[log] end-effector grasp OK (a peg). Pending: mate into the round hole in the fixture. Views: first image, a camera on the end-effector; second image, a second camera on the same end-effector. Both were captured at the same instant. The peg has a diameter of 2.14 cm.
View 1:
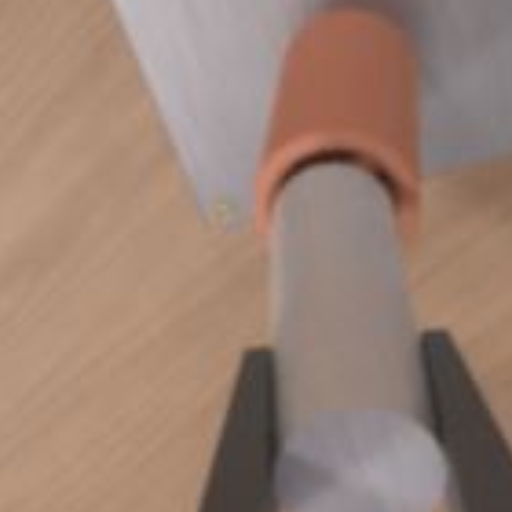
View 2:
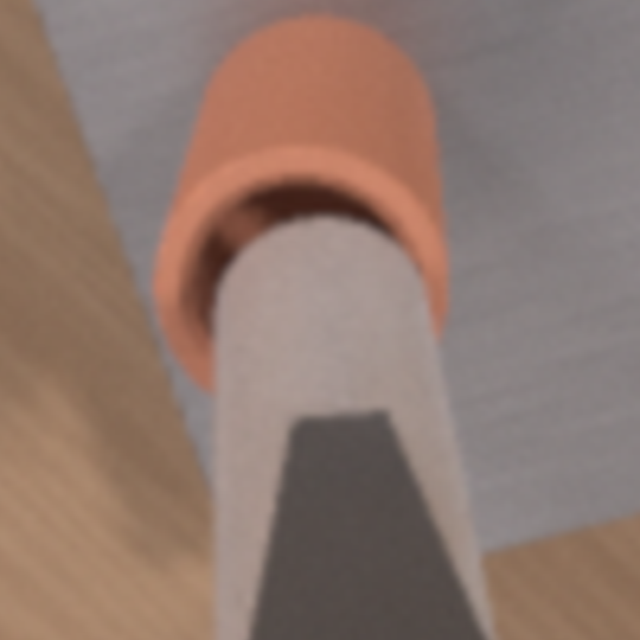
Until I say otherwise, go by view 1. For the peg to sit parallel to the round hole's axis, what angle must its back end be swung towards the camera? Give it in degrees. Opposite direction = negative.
-4

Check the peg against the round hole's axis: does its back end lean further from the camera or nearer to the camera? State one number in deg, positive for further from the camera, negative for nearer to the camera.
-4

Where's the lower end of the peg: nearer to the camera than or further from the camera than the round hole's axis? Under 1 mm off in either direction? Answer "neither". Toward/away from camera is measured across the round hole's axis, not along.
nearer

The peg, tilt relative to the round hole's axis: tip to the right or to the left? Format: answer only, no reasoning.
left
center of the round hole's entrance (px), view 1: [336, 208]
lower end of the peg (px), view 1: [332, 219]
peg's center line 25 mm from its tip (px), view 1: [340, 288]
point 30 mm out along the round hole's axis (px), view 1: [328, 298]
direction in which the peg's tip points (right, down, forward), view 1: [0.01, -0.49, 0.87]
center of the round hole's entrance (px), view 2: [300, 291]
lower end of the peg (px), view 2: [321, 316]
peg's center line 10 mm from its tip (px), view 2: [326, 361]
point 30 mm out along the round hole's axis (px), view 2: [289, 401]
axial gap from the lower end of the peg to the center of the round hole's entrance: 0.8 cm
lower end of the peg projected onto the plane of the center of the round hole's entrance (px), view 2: [323, 289]
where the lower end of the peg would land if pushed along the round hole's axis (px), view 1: [335, 197]

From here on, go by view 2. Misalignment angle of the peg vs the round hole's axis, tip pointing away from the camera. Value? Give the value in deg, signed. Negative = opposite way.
-5

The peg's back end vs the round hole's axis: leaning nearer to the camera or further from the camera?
further
